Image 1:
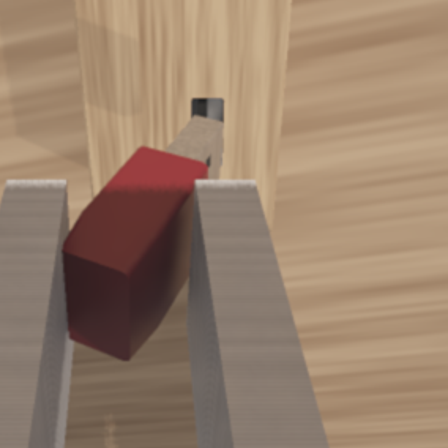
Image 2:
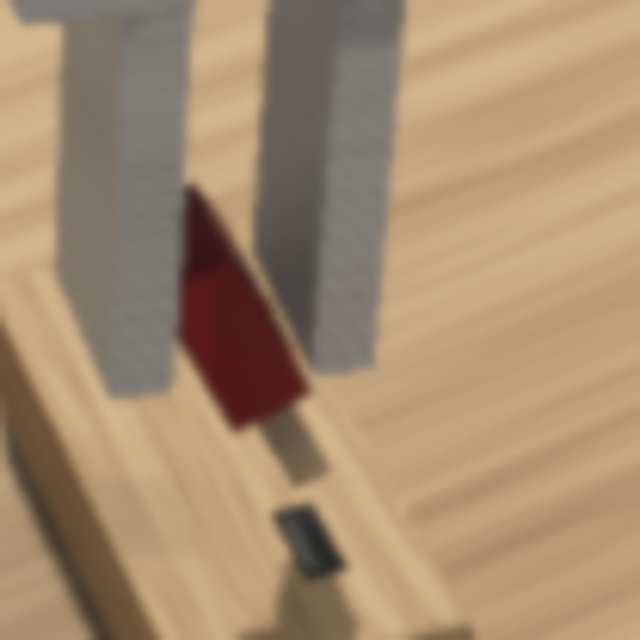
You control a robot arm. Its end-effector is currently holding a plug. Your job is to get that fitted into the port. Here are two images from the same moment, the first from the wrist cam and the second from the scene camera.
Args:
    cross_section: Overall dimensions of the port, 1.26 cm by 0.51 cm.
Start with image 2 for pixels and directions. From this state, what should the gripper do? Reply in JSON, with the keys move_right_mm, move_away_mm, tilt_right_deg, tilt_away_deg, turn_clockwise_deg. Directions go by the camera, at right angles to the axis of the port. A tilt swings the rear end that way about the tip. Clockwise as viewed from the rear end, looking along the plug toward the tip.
{"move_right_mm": 0.7, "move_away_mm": -2.7, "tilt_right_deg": 19, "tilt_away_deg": 7, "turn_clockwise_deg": -3}

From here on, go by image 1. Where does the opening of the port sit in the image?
(207, 133)

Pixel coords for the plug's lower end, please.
(206, 154)

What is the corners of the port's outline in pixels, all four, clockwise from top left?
(191, 97), (224, 97), (222, 167), (190, 166)

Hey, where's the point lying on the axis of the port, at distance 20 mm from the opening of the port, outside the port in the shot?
(203, 208)

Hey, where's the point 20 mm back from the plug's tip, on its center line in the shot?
(145, 237)

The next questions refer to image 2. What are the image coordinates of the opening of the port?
(309, 540)

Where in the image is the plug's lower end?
(297, 447)

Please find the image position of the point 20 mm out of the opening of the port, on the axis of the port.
(299, 392)

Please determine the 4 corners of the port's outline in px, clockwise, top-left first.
(267, 511), (312, 500), (351, 570), (306, 582)

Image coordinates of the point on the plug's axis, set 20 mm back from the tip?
(224, 322)

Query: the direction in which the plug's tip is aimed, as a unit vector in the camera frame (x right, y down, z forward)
[0.30, 0.61, 0.73]

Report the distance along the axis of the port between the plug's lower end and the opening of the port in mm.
10.6 mm

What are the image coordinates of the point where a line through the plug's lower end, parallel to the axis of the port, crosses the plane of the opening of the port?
(302, 525)

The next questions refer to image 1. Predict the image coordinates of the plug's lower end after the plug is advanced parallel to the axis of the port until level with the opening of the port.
(208, 118)
